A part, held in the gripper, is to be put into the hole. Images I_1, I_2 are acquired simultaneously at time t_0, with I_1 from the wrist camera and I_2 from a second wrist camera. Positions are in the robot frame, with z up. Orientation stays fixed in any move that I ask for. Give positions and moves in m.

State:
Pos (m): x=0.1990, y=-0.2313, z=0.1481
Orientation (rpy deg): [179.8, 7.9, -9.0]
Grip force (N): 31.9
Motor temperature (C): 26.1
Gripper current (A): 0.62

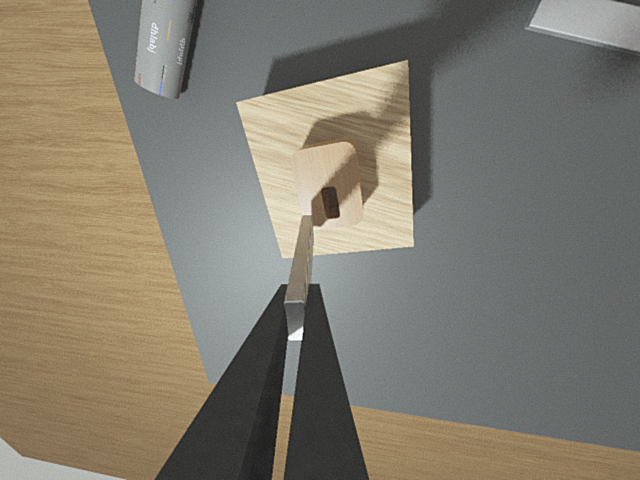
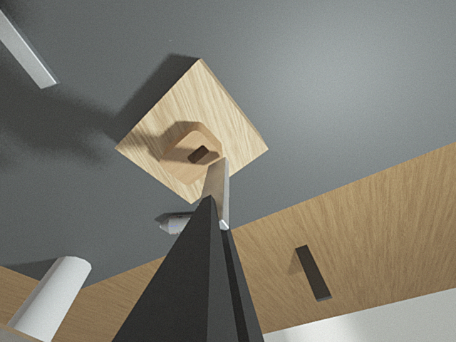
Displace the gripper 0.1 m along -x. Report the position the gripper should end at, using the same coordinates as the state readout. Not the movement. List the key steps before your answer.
Now at x=0.1990, y=-0.2313, z=0.1481
Move by x=-0.1000, y=0.0000, z=0.0000
x: 0.1990 - 0.1000 = 0.0990
y: -0.2313 + 0.0000 = -0.2313
z: 0.1481 + 0.0000 = 0.1481
=> x=0.0990, y=-0.2313, z=0.1481
